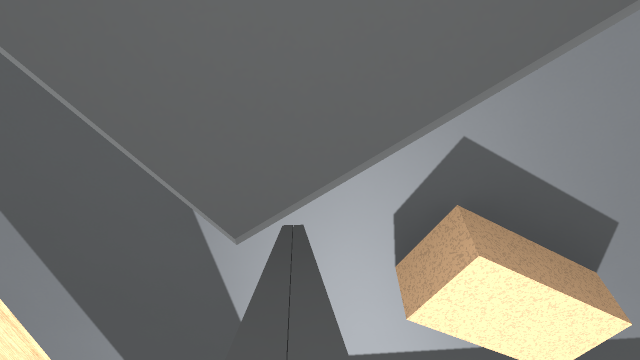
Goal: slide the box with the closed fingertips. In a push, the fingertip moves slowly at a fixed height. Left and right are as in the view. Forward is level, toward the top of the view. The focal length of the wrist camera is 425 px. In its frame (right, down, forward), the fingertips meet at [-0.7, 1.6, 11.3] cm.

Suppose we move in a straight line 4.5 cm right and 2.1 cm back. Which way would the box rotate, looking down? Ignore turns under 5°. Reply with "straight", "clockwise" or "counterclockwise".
straight

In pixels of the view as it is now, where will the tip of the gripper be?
[448, 287]
